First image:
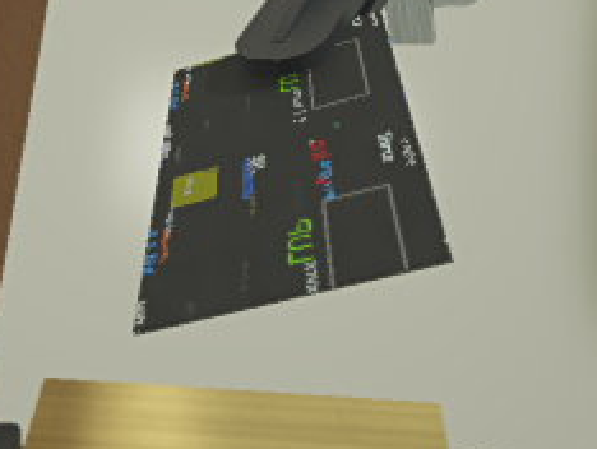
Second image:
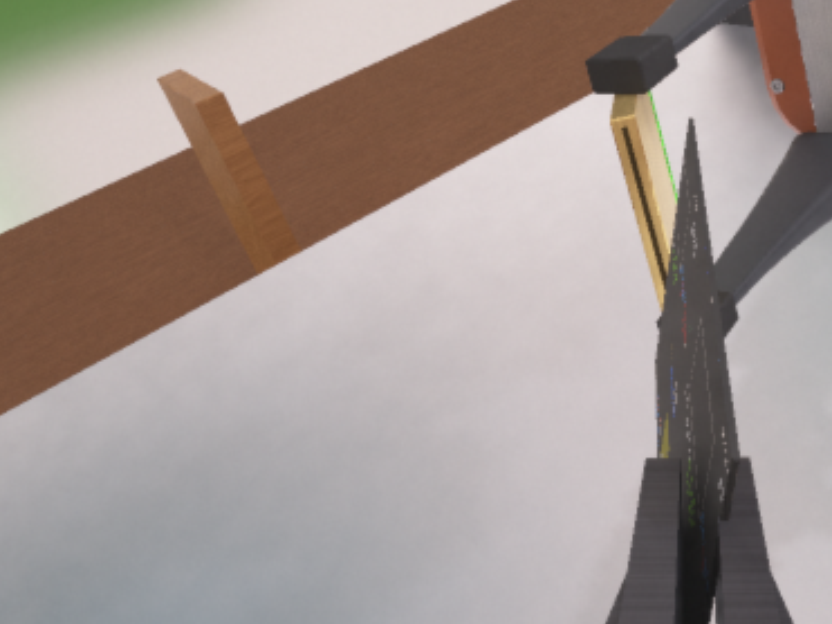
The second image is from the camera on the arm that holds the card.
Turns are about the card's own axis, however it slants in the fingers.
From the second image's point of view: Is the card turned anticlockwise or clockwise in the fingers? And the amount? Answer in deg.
Clockwise, 7.9°
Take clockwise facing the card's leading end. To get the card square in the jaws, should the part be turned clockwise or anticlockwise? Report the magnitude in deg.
Clockwise, 7.9°
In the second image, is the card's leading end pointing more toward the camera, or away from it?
Away
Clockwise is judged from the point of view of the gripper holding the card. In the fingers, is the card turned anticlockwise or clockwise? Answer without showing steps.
Clockwise
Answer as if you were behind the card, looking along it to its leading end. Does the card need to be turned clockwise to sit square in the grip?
No
